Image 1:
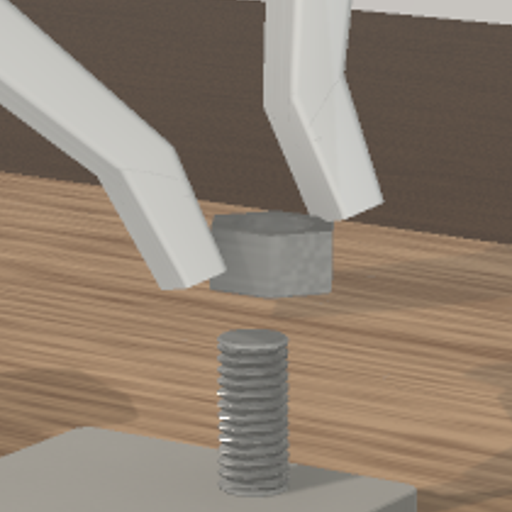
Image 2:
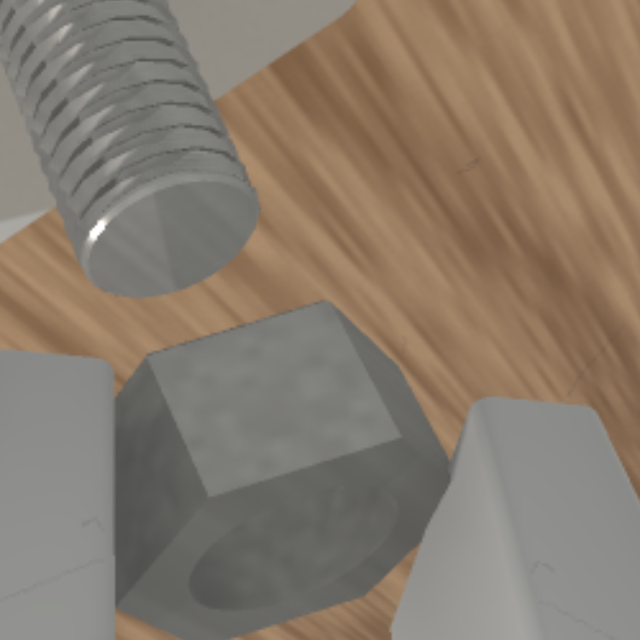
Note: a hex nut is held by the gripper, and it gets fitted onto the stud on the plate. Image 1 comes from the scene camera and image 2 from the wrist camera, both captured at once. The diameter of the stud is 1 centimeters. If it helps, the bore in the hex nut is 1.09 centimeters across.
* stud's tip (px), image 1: [252, 336]
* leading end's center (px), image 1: [271, 285]
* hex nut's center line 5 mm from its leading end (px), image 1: [272, 248]
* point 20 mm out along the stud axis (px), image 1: [251, 192]
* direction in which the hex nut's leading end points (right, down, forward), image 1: [0.01, 0.99, 0.16]
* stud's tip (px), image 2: [172, 241]
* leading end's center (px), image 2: [229, 413]
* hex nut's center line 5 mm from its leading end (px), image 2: [266, 492]
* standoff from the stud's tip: 8 mm
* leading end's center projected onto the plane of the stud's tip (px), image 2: [178, 292]
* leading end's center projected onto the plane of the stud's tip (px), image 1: [271, 343]

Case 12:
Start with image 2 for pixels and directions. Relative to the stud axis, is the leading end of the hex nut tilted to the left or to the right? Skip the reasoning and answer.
left

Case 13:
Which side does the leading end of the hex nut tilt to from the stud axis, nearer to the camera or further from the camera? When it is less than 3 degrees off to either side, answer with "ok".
ok

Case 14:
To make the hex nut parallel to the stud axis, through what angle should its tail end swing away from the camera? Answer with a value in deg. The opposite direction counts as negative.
0

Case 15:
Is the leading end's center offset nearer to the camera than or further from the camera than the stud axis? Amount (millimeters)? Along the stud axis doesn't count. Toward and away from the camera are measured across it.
further, 5 mm

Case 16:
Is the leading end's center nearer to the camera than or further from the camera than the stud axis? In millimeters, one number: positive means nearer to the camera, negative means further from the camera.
-5
